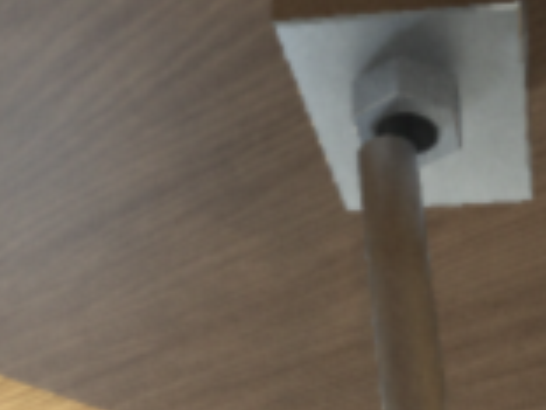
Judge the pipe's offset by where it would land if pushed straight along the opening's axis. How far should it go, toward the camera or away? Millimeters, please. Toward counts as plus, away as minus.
+4 mm
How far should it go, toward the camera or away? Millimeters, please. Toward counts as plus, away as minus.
+4 mm
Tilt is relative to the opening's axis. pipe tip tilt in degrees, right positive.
-7
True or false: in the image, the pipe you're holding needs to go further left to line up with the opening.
False
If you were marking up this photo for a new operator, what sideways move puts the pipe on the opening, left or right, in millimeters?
Right, 4 mm
